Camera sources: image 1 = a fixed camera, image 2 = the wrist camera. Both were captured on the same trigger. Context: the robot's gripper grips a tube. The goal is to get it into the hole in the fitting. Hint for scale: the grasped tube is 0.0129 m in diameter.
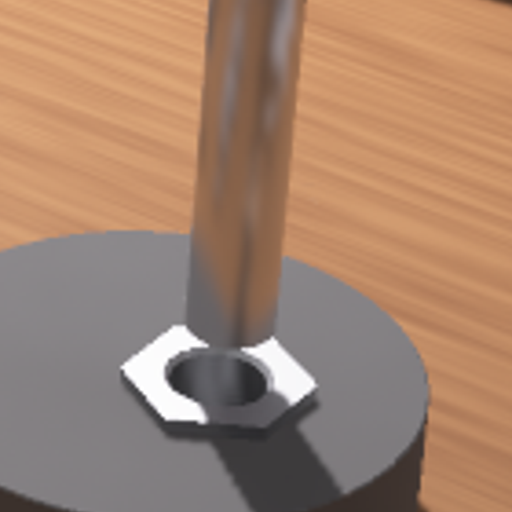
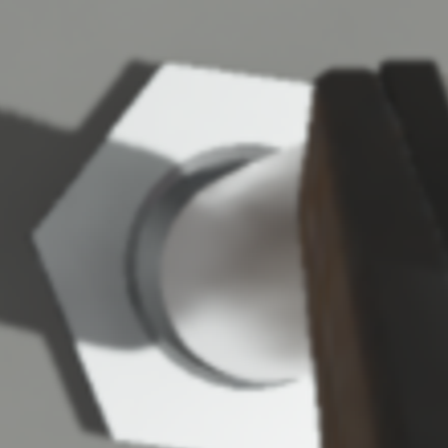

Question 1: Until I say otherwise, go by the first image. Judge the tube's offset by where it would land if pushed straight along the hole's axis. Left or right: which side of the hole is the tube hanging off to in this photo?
right
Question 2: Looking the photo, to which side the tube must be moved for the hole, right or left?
Left
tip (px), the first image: [229, 324]
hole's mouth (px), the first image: [218, 375]
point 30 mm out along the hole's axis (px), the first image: [230, 194]
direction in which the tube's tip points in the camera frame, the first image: [0.02, 0.88, 0.47]
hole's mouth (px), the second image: [248, 266]
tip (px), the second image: [266, 275]
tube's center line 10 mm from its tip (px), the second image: [295, 266]
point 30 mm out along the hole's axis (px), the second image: [348, 238]
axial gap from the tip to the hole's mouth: 0.009 m
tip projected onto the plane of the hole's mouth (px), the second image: [240, 281]
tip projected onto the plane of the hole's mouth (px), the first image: [226, 375]
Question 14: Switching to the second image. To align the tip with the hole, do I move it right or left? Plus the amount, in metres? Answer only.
0.001 m right
